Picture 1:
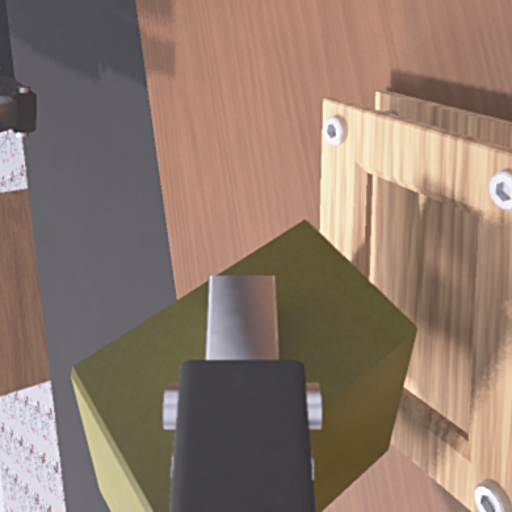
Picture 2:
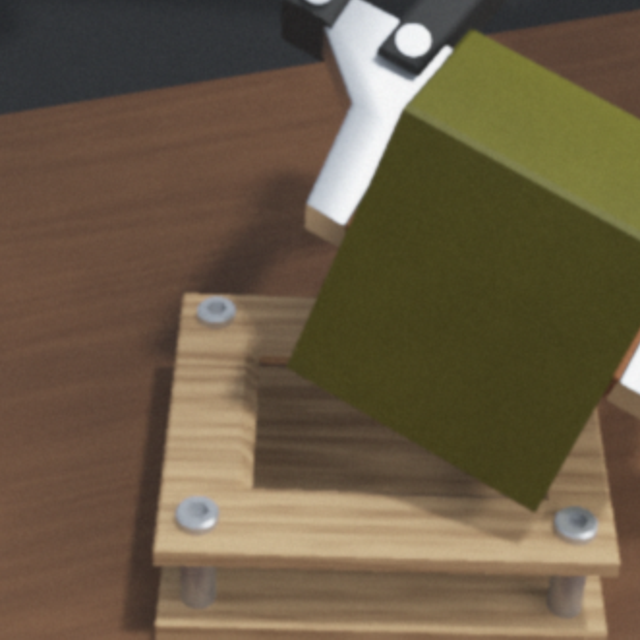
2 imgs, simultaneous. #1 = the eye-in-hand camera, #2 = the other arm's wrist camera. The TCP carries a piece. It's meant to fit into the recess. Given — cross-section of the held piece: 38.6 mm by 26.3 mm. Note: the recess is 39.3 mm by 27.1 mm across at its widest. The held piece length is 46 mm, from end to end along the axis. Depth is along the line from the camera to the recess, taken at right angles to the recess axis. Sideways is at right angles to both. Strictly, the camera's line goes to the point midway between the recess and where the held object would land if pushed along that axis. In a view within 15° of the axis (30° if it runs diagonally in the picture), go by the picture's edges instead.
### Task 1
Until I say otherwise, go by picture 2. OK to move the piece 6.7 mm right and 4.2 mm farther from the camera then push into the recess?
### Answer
No. That move goes the wrong way. Swing the piece's rear end 17° left and 3° closer to the camera, pivoting on its leading end. Twist it 24° counterclockwise, as seen from its rear end. Move the piece 6.7 mm left and 4.2 mm farther from the camera. Then slide it straight in.
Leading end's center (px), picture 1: (350, 334)
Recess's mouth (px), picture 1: (408, 298)
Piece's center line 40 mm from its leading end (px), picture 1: (160, 480)
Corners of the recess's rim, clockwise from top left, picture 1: (361, 173), (473, 218), (462, 444), (355, 363)
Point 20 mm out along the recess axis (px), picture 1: (322, 328)
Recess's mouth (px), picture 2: (391, 415)
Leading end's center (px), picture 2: (440, 390)
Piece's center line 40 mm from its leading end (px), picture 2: (550, 172)
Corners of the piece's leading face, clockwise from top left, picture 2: (358, 282), (581, 410), (530, 511), (290, 370)
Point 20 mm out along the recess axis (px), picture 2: (398, 311)
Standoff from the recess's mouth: 9.6 mm
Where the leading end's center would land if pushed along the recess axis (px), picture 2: (435, 440)
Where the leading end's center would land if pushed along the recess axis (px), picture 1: (388, 320)
